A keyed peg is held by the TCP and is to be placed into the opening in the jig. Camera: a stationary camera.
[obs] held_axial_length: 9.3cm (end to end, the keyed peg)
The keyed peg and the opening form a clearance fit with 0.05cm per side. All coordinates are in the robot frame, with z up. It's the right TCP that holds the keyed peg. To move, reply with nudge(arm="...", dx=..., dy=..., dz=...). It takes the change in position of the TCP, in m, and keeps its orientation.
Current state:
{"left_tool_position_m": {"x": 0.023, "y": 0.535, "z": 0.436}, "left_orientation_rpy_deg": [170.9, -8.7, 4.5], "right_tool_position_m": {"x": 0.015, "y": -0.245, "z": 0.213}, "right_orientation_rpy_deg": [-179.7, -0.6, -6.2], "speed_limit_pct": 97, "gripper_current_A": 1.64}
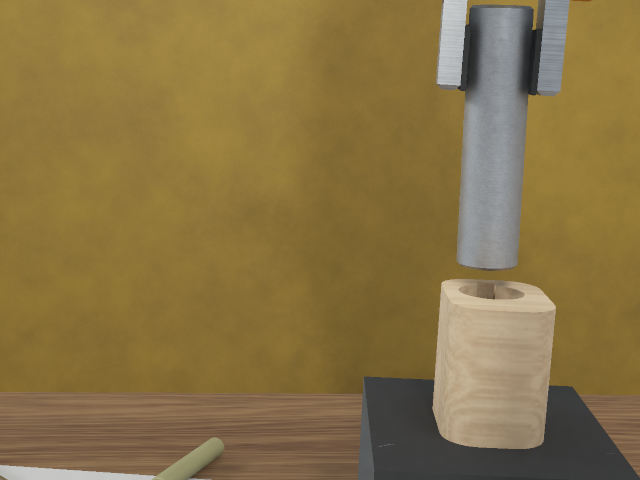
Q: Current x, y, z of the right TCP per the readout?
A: {"x": 0.015, "y": -0.245, "z": 0.213}
